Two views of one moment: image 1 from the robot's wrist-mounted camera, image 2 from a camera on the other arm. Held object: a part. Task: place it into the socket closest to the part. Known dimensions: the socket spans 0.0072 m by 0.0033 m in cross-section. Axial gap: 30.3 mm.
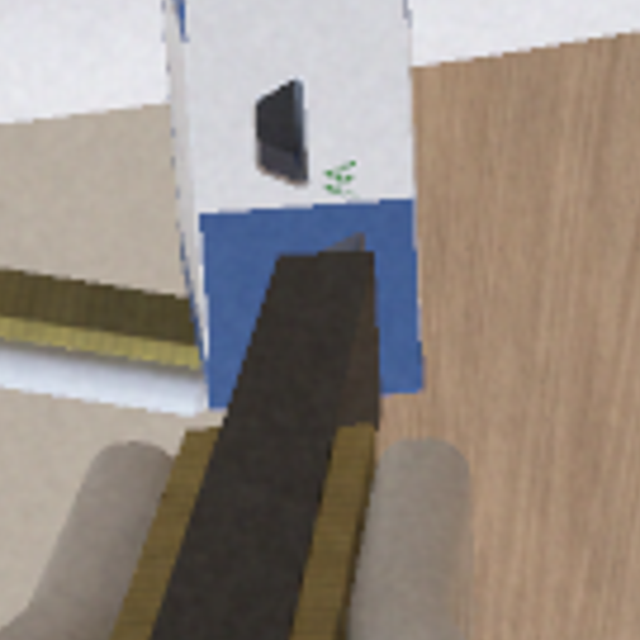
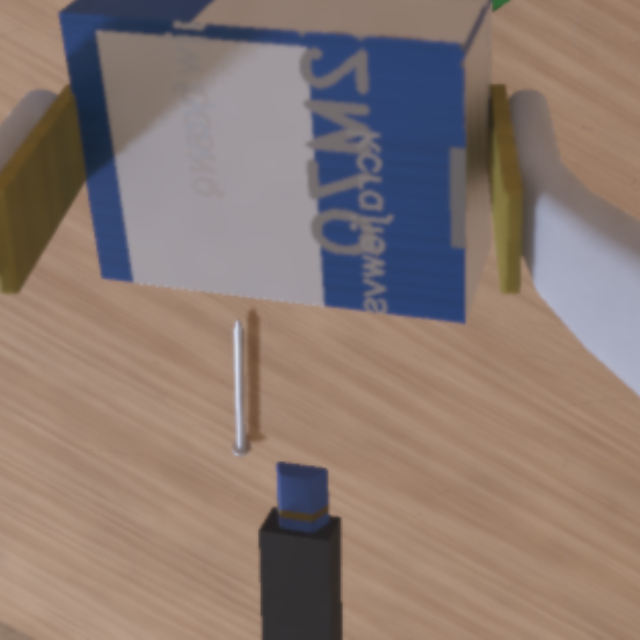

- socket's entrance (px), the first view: (281, 133)
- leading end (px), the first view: (342, 288)
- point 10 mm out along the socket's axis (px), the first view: (296, 177)
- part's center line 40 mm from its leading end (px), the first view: (266, 583)
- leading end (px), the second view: (299, 470)
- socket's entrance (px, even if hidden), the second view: (284, 269)
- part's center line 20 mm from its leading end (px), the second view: (301, 609)
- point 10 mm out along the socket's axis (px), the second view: (290, 341)
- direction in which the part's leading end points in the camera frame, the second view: [0.01, -0.97, -0.26]
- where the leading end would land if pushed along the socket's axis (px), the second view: (281, 265)
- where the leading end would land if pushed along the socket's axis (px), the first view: (290, 140)
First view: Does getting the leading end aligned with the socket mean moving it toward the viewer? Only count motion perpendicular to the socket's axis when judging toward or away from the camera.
yes
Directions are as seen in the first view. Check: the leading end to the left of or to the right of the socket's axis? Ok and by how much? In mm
0 mm
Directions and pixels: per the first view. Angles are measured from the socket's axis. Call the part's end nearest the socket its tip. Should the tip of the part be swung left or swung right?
It should be swung left.
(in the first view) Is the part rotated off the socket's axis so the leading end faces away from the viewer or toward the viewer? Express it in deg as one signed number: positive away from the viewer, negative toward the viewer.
3.9
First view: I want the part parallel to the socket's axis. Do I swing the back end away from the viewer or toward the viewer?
away
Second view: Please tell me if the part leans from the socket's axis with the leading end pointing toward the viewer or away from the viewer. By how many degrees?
away, 10.7°
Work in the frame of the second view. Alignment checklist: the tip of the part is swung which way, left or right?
right
